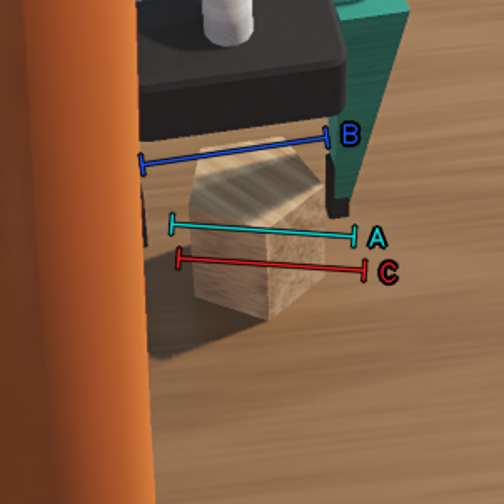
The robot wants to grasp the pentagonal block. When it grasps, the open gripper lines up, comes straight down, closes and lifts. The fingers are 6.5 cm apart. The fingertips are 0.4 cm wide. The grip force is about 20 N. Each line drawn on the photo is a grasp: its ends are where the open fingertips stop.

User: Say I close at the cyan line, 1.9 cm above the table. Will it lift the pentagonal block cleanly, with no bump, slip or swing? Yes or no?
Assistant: Yes
